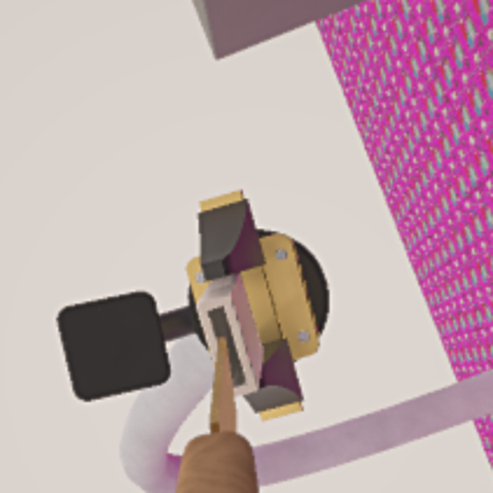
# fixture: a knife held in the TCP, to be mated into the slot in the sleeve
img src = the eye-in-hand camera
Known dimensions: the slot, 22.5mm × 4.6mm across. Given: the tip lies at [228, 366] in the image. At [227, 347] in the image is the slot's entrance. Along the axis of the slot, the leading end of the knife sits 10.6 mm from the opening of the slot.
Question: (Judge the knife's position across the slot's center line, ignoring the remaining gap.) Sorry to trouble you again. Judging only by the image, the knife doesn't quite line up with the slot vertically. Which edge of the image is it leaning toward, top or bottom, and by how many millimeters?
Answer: Bottom, 2.5 mm

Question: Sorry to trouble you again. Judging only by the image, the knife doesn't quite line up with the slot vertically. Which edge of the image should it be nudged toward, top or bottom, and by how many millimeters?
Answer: Top, 2.5 mm

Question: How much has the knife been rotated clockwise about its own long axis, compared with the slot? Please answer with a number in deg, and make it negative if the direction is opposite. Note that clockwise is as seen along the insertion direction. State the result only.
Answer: +8.3

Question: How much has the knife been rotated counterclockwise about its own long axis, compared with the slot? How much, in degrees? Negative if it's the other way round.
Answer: -8.3

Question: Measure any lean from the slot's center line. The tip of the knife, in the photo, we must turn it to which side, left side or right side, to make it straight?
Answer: right

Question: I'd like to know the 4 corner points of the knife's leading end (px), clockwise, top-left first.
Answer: [222, 339], [225, 339], [234, 392], [230, 393]

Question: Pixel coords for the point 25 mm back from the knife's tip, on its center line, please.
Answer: [226, 396]

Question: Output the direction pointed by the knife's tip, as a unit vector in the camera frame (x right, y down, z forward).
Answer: [-0.02, -0.28, 0.96]

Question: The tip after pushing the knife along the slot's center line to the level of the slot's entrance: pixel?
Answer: [231, 356]

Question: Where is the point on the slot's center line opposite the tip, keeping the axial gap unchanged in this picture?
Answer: [224, 357]
